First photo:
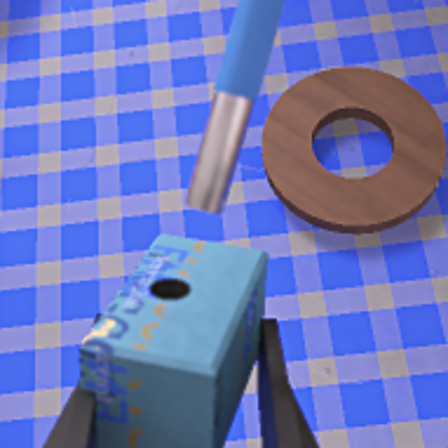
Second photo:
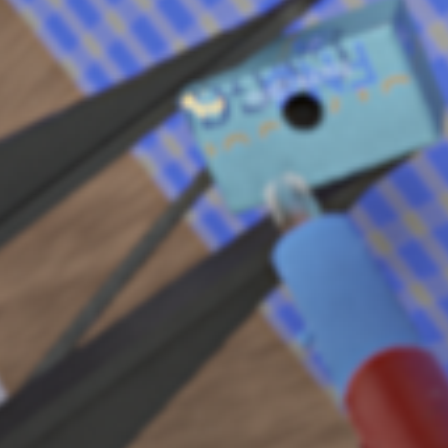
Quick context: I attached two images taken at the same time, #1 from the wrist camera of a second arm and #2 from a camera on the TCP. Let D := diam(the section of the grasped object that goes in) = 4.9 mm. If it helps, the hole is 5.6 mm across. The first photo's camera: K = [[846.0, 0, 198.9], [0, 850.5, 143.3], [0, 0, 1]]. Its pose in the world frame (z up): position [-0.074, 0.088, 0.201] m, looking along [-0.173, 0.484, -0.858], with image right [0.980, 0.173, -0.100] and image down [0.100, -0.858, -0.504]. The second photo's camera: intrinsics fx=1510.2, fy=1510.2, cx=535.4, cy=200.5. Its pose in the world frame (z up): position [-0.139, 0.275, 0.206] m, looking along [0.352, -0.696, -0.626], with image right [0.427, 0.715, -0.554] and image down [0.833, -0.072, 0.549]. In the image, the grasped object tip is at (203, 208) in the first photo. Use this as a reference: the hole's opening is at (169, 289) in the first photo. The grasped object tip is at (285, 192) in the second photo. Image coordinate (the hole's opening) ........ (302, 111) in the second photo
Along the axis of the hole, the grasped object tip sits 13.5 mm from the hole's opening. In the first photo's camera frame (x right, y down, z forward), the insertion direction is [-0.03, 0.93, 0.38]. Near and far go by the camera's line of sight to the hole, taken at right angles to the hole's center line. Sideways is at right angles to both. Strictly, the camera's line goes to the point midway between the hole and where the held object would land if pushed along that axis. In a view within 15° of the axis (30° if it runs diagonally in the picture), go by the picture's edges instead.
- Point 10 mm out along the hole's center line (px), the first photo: (171, 219)
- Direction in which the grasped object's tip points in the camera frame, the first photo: [-0.27, 0.96, 0.11]
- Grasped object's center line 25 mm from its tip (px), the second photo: (338, 287)
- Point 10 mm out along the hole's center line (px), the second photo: (291, 139)
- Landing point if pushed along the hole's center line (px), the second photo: (301, 151)
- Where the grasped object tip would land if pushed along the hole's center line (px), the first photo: (200, 304)
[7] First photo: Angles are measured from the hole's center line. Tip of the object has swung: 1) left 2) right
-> 1
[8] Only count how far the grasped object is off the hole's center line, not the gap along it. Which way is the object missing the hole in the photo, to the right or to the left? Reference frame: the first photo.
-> It's missing it to the right.
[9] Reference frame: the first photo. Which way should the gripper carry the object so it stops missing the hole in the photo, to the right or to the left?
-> It should carry it to the left.
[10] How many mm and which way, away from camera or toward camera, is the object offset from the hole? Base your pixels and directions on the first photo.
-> 3.6 mm toward the camera.
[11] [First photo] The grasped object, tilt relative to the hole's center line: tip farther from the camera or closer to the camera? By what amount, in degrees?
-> 15° closer
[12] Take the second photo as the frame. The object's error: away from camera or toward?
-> Away from the camera.
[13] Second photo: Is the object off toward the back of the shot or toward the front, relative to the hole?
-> Toward the back
